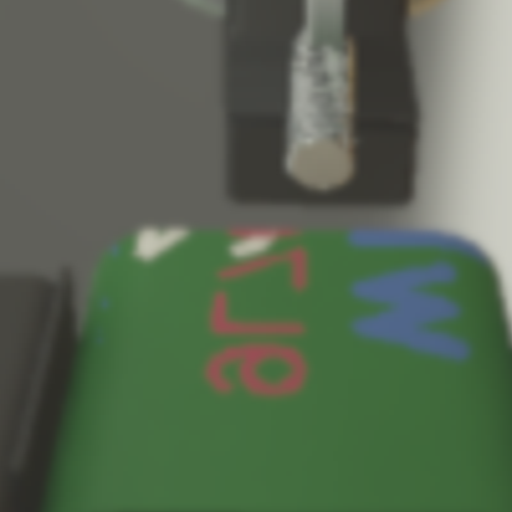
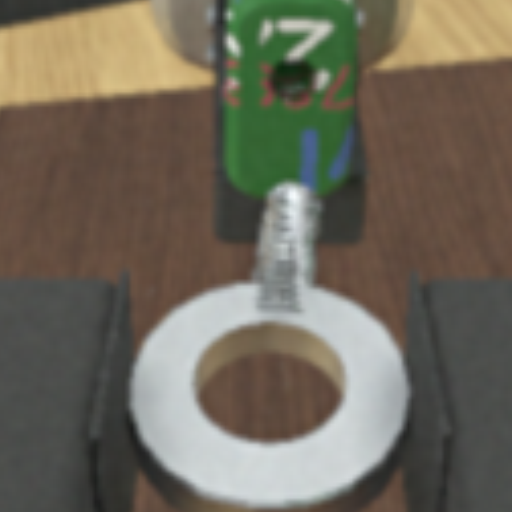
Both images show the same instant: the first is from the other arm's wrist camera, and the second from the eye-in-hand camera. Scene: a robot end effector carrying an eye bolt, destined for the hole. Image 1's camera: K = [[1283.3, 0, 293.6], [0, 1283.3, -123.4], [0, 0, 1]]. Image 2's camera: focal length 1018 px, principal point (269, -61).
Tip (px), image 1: (321, 165)
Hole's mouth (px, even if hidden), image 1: (254, 305)
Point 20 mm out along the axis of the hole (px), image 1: (261, 151)
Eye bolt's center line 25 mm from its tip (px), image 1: (323, 5)
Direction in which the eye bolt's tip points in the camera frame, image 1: [-0.03, 0.48, -0.88]
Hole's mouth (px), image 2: (293, 80)
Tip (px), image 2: (293, 205)
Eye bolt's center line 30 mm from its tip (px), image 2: (264, 437)
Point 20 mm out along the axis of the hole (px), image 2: (297, 176)
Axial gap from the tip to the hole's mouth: 17.6 mm
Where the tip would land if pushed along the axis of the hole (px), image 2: (290, 118)
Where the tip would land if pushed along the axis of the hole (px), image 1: (325, 303)
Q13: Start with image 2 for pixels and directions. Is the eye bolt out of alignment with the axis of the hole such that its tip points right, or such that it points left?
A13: Right
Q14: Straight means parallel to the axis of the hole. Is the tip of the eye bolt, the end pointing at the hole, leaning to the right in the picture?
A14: Yes
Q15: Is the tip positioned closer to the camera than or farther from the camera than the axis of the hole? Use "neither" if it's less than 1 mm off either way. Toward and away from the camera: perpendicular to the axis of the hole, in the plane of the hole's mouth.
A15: Farther
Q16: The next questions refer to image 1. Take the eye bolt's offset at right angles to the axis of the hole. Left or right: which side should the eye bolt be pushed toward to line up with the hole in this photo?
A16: left
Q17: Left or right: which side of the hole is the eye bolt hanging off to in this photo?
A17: right
